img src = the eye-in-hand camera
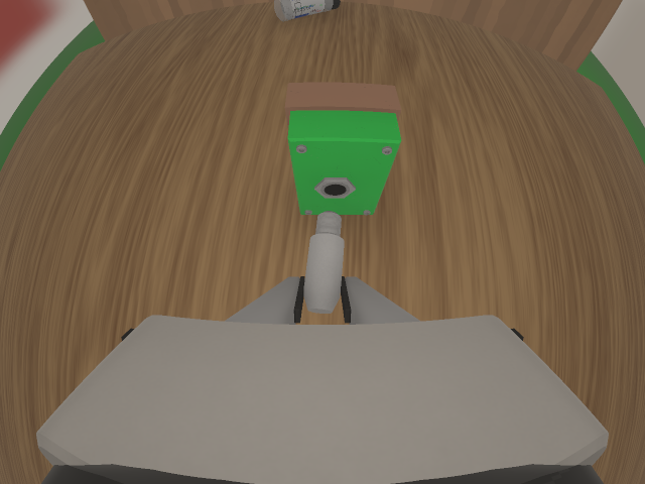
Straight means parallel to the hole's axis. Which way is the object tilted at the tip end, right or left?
Right
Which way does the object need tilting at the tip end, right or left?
Left
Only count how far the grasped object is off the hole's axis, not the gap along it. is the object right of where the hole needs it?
no
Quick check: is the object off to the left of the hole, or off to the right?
It's off to the left.
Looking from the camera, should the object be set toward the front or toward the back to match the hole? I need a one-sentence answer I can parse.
It should be set toward the back.
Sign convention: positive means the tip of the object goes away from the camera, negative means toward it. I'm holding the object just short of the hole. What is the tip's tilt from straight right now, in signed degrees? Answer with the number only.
6
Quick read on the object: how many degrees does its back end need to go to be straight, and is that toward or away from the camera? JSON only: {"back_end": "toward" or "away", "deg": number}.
{"back_end": "away", "deg": 6}
